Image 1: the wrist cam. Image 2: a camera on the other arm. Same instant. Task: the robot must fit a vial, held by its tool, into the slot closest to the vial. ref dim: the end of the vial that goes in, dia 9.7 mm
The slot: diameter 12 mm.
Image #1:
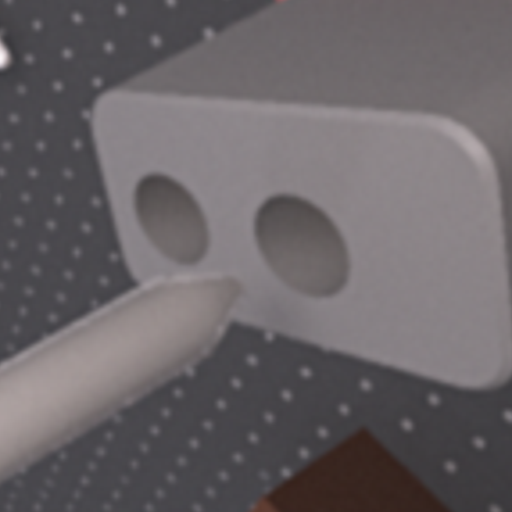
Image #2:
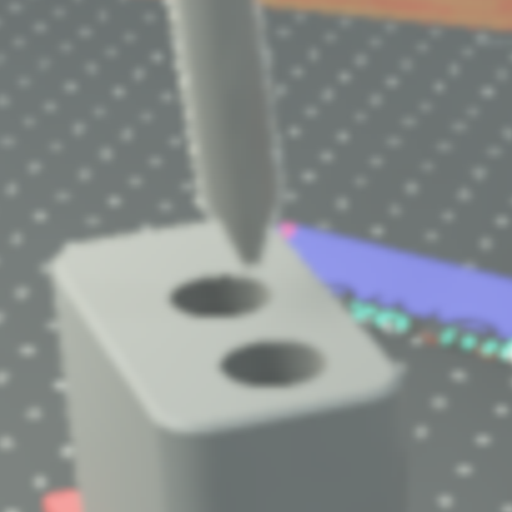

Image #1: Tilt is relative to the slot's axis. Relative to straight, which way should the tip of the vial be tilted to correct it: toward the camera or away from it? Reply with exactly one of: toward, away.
toward
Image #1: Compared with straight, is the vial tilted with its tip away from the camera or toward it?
It's tilted with its tip away from the camera.
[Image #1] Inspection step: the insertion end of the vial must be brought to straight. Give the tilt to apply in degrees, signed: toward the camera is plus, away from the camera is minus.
4°
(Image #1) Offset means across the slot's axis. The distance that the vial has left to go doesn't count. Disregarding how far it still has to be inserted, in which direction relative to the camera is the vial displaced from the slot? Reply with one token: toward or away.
away
